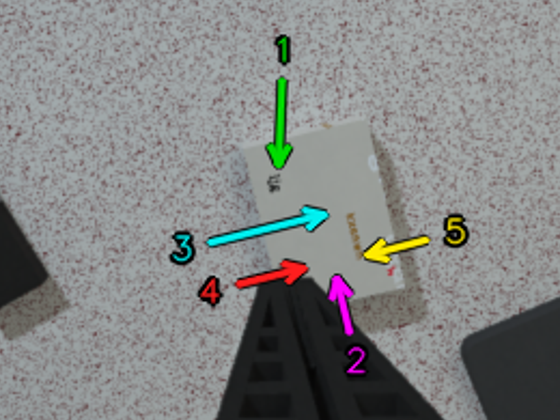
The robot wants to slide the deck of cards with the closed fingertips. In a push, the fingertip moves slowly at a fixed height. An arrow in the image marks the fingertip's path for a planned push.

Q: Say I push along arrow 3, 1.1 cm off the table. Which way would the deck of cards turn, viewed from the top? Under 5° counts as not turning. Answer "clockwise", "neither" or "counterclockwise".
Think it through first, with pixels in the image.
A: The push goes from (210, 242) to (323, 214).
In the image, it goes mostly right.
The center of mass is at (322, 214).
The push's line passes through the center of mass.
Pushing right, through the center of mass, slides it with almost no turn.
Answer: neither
